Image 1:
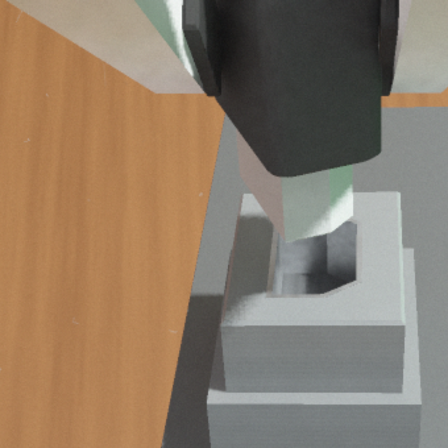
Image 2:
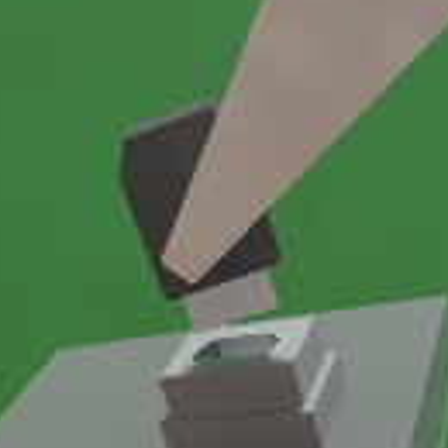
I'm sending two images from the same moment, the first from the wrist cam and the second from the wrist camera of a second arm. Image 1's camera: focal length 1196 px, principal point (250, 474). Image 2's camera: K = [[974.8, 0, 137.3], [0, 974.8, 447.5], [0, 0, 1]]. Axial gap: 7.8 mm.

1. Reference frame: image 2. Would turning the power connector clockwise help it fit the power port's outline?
Yes.

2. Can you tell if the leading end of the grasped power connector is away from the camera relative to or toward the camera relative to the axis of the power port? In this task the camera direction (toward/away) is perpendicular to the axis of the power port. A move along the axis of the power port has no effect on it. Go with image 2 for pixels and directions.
toward

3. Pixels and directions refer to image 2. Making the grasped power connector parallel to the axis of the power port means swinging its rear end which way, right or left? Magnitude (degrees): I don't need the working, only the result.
right, 2.5 deg
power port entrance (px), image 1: (316, 251)
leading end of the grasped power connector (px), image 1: (298, 201)
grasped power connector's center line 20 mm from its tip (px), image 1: (287, 14)
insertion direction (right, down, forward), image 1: [0.05, 0.74, 0.68]
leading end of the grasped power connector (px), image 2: (235, 312)
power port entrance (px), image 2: (237, 346)
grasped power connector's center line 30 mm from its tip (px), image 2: (183, 162)
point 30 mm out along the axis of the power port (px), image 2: (193, 200)
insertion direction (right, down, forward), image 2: [0.31, 0.83, 0.46]
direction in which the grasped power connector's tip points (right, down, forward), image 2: [0.35, 0.81, 0.46]
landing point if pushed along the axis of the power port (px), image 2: (245, 348)
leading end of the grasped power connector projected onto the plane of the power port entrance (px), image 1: (300, 263)
